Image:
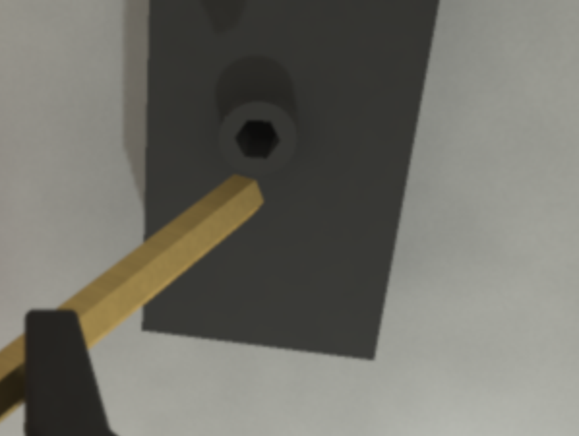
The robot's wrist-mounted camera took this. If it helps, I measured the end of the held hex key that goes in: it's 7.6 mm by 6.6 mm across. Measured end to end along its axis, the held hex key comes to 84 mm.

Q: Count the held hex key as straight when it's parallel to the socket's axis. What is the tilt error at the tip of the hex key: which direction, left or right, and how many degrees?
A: Right, 18.9°
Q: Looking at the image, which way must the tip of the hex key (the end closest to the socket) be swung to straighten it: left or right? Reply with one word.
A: left
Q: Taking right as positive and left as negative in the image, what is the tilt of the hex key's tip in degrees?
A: 18.9°
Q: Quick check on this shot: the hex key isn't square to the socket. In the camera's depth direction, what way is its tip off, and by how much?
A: Toward the camera, 5.8°
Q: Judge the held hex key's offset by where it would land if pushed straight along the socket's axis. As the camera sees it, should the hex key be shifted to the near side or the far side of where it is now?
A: the near side
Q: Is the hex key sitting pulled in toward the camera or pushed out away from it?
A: Pushed out away from the camera, 4.7 mm.
